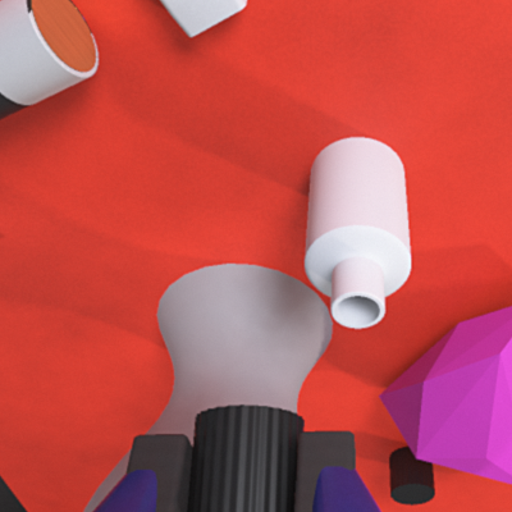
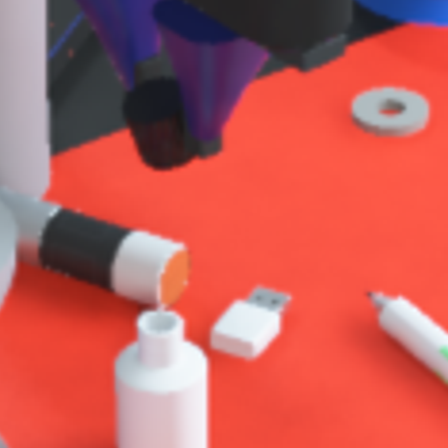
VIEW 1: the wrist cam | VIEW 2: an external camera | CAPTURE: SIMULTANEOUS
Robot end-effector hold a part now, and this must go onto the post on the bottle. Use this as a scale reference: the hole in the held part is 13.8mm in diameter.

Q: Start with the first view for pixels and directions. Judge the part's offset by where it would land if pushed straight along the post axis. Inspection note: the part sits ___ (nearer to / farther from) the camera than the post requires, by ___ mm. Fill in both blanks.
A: Nearer to, 15.8 mm
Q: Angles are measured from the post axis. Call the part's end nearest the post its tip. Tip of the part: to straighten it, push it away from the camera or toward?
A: Away
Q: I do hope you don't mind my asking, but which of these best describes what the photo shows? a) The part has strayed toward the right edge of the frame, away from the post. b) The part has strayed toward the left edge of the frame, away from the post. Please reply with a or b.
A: b
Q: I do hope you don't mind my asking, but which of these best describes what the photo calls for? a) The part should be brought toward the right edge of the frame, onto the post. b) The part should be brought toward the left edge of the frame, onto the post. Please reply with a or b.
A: a
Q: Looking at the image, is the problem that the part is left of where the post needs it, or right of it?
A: It's left of it.
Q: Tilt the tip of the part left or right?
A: Right
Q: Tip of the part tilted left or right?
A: Left
